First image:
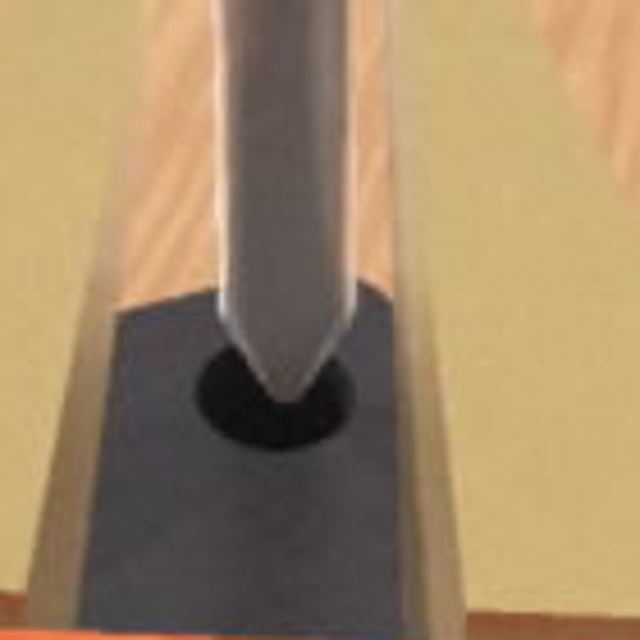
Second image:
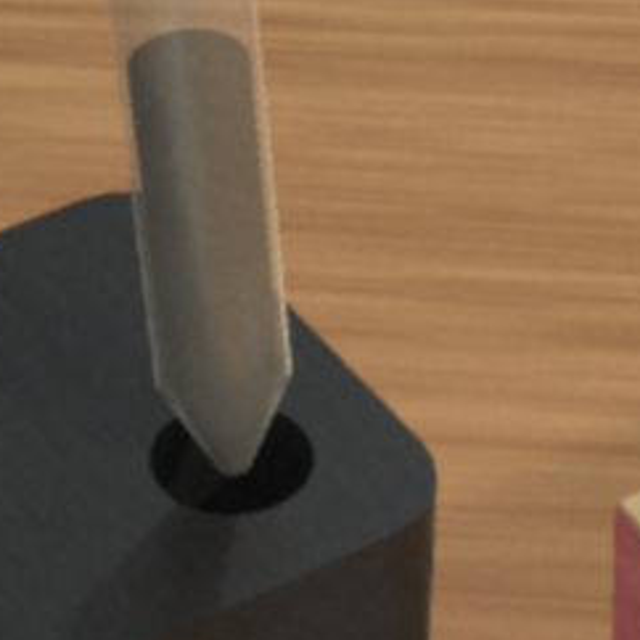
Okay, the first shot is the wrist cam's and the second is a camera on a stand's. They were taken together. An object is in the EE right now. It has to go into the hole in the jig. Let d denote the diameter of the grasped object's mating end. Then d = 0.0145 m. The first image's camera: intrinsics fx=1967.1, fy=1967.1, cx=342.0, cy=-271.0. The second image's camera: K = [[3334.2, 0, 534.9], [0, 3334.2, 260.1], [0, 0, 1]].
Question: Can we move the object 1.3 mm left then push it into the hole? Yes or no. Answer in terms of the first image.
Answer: No. Swing the object's back end 3° right and 4° away from the camera, pivoting on its tip. Then make that move, and push it straight in.
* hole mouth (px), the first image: x=275, y=392
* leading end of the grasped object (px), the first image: x=286, y=390
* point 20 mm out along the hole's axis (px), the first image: x=284, y=246
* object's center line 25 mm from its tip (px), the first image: x=286, y=217
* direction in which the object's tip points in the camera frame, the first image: [-0.01, 0.89, 0.46]
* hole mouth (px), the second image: x=231, y=457
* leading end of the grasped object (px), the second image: x=233, y=463
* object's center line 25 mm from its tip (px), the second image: x=213, y=284
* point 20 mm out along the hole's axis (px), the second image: x=231, y=320
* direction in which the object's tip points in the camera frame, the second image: [0.03, 0.79, 0.61]
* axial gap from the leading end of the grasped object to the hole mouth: 0.3 mm
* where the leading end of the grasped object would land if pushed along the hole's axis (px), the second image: x=233, y=465
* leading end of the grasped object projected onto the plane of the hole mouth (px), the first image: x=286, y=392
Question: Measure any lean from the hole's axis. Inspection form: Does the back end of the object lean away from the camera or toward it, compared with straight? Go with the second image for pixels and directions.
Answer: The back end leans 3° away from the camera.
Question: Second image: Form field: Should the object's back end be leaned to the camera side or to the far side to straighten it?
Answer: The back end should be leaned 3° to the camera side.
